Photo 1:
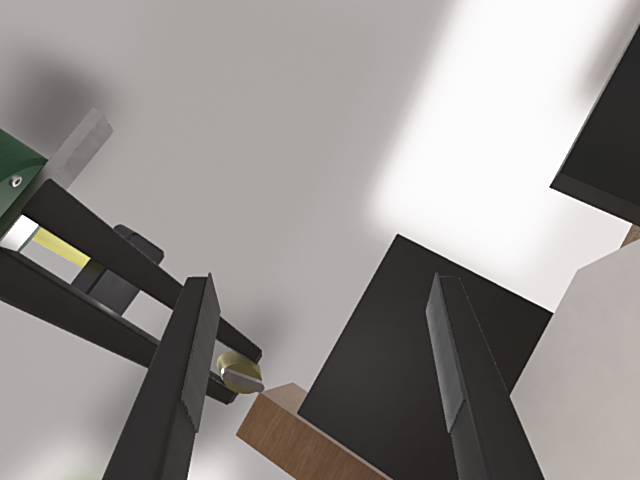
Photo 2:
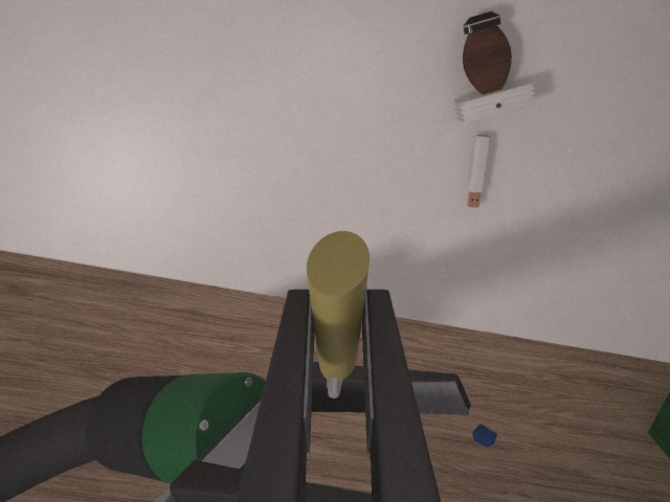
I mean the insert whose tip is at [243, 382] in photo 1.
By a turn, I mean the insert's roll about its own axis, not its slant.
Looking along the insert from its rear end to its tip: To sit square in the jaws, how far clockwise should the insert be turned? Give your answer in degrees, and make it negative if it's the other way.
-12

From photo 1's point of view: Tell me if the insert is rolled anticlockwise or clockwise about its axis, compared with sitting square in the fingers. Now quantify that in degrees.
Anticlockwise, 12°

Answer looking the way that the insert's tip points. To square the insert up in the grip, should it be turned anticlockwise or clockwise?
Anticlockwise
